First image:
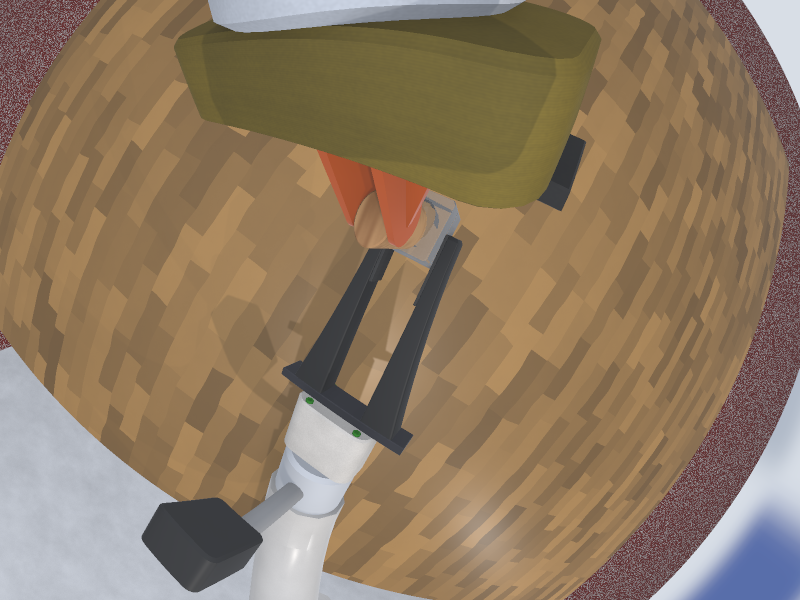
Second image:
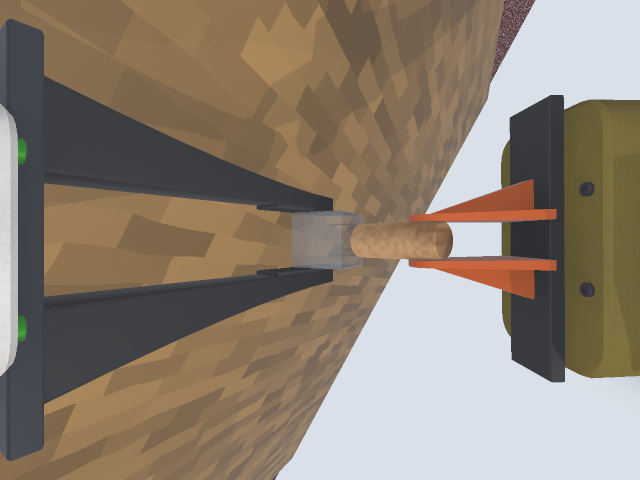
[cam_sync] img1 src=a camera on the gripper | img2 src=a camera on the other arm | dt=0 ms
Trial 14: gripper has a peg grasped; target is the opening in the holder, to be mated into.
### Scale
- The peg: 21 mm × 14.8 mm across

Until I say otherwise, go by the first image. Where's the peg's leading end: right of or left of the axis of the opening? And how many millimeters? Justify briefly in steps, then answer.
Tip at (409, 226), opening at (417, 220)
Gap along the axis ≈ 5.9 mm
Pushed straight in, it lands at (412, 229)
Its miss has a component of 4.7 px left
Scale that way ≈ 2.17 px/mm
Offset = 4.7 / 2.17 = 2.2 mm
=> Left, 2.2 mm
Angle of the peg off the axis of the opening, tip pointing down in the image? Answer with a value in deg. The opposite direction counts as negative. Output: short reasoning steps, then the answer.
Tip at (409, 226)
30 mm back along its center line: (380, 219)
If it were straight, that would be at (389, 202)
The difference has a component of 16.2 px down in the image
At about 2.66 px/mm, that's 16.2 / 2.66 = 6.1 mm
Its back end leans asin(6.1 / 30) = 12° that way, so its tip points up in the image
=> -12
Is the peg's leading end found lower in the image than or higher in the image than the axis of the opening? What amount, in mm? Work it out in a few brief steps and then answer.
Tip at (409, 226), opening at (417, 220)
Gap along the axis ≈ 5.9 mm
Pushed straight in, it lands at (412, 229)
Its miss has a component of 9.5 px down in the image
Scale that way ≈ 2.1 px/mm
Offset = 9.5 / 2.1 = 4.5 mm
=> Lower, 4.5 mm
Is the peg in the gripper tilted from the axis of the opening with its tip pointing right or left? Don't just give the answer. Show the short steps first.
Tip at (409, 226)
30 mm back along its center line: (380, 219)
If it were straight, that would be at (389, 202)
The difference has a component of 9.2 px left
At about 2.74 px/mm, that's 9.2 / 2.74 = 3.4 mm
Its back end leans asin(3.4 / 30) = 7° that way, so its tip points right
=> Right
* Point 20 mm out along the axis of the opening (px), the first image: (406, 204)
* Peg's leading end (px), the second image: (362, 240)
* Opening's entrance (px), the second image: (353, 240)
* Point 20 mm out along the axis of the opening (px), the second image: (397, 240)
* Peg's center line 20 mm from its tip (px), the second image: (405, 240)
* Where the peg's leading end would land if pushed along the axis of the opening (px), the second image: (349, 240)
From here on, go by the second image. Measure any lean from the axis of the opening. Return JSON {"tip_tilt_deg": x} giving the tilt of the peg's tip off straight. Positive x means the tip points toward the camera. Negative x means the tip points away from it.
{"tip_tilt_deg": -13}
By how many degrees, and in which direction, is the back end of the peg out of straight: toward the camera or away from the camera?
13°, toward the camera
